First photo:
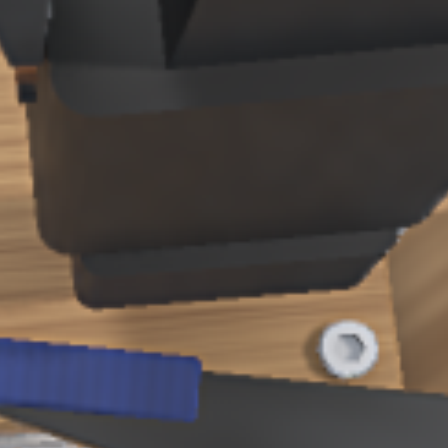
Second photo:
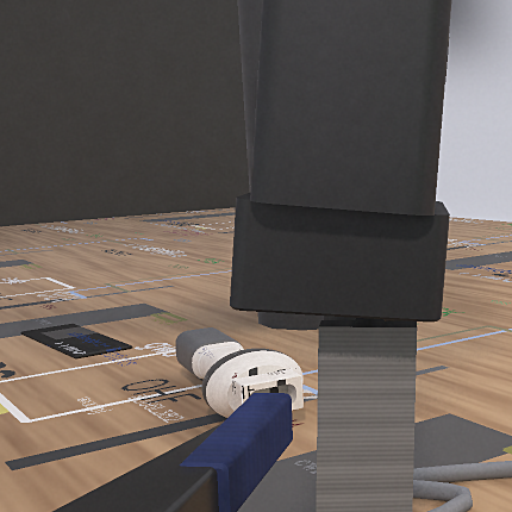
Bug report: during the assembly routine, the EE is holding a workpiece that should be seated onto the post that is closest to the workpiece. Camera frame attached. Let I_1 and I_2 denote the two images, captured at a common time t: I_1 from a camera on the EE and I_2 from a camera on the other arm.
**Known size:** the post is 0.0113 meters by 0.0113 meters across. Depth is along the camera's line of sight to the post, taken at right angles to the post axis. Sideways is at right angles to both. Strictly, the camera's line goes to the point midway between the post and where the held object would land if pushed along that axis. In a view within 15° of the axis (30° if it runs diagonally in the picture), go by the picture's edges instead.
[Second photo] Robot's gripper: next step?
Tilt the workpiece's tail end 3° left, pivoting on its leading end. Move the workpiece 3.3 mm right. Then slide it straight on.
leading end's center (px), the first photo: (204, 162)
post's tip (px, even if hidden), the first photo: (199, 131)
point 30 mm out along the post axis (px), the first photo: (251, 18)
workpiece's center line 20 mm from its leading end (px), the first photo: (236, 82)
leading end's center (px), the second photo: (342, 298)
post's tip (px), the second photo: (369, 317)
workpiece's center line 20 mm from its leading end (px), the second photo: (354, 133)
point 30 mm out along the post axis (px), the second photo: (374, 69)
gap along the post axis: 2.3 mm
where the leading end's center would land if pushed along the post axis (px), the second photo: (342, 317)
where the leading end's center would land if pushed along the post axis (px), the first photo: (201, 169)
